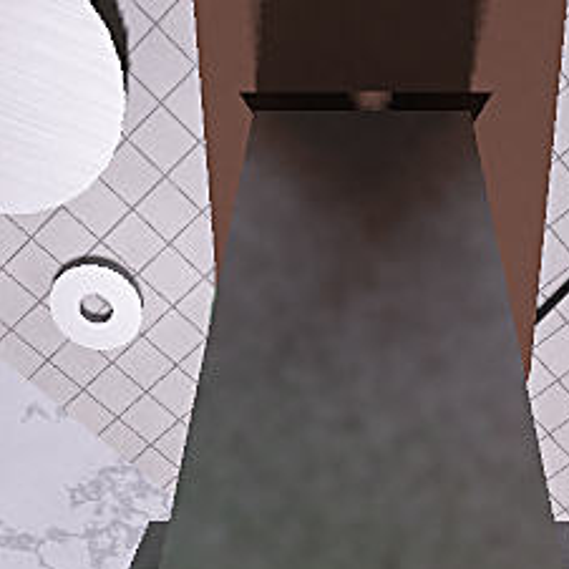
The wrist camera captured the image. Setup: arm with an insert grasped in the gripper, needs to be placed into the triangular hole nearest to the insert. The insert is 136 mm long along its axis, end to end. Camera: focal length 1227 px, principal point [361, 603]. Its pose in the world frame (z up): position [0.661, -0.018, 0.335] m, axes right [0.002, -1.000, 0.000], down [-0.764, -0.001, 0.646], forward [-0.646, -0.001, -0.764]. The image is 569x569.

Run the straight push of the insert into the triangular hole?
Yes. It's lined up and straight, so push it straight in.
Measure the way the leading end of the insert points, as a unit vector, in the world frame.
[-0.01, 0.00, -1.00]
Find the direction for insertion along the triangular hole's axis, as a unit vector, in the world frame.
[0.00, 0.00, -1.00]
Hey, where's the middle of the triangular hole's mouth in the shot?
[365, 164]
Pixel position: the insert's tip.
[362, 169]
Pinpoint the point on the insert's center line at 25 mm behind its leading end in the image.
[362, 229]
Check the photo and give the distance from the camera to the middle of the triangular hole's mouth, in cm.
22.4 cm
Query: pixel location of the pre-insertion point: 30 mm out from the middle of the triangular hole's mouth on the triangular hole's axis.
[366, 237]
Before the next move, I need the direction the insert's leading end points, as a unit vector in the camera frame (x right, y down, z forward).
[0.00, -0.64, 0.77]
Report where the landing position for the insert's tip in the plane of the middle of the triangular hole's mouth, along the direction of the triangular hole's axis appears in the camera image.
[362, 162]
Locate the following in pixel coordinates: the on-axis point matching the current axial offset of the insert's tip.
[365, 172]
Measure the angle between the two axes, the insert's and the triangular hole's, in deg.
1
